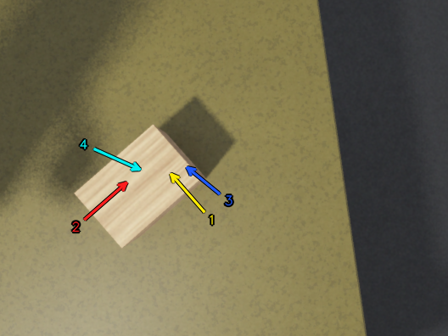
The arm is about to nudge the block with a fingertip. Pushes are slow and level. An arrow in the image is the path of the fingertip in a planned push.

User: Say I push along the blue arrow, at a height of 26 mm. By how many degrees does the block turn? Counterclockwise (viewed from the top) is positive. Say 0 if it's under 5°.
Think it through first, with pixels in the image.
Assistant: The push goes from (219, 193) to (187, 167).
In the image, it goes mostly left.
The center of mass is at (146, 185).
The push's line passes above the center of mass.
Pushing left, above the center of mass, turns it counterclockwise.
Answer: 17
